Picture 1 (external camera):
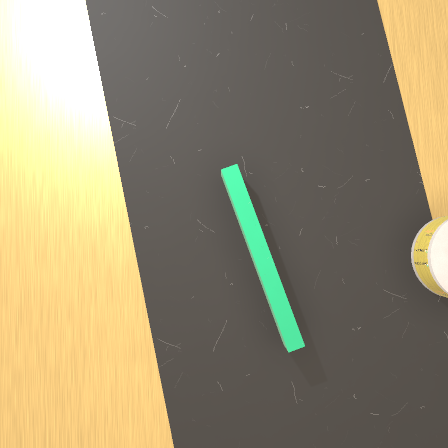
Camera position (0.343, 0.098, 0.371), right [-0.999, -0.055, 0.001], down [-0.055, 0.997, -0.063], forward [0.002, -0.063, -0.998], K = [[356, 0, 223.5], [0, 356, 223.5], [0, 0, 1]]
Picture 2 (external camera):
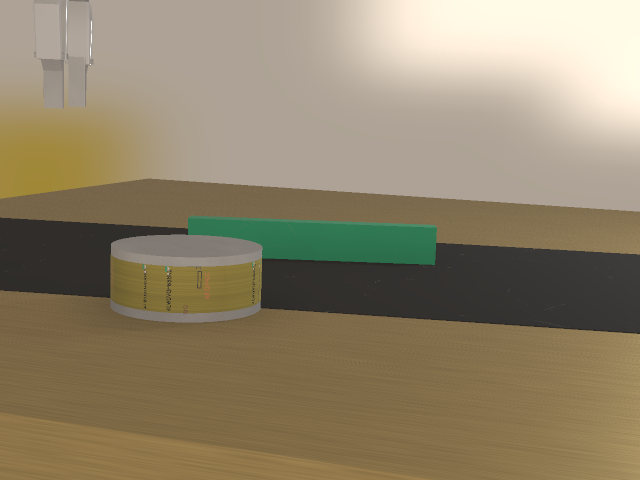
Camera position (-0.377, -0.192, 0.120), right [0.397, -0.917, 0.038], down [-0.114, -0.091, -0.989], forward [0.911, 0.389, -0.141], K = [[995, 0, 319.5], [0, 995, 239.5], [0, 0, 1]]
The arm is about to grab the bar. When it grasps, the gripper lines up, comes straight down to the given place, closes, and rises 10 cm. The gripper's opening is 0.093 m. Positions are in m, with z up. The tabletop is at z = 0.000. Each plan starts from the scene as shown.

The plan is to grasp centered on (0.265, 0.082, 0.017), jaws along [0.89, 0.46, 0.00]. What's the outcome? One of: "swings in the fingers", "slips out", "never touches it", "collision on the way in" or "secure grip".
collision on the way in

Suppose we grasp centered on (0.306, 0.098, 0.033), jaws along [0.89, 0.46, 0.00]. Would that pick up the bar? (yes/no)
no

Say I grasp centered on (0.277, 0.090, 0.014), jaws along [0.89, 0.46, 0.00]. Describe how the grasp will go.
It's held firmly, and lifts cleanly.

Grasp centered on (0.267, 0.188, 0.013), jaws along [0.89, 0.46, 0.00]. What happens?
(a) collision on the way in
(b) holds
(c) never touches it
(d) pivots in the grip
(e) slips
b

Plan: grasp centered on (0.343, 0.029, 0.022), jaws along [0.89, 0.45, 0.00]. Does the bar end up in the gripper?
Yes.

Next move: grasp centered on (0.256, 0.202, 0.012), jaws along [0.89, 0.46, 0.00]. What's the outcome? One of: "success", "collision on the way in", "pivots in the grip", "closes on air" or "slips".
closes on air
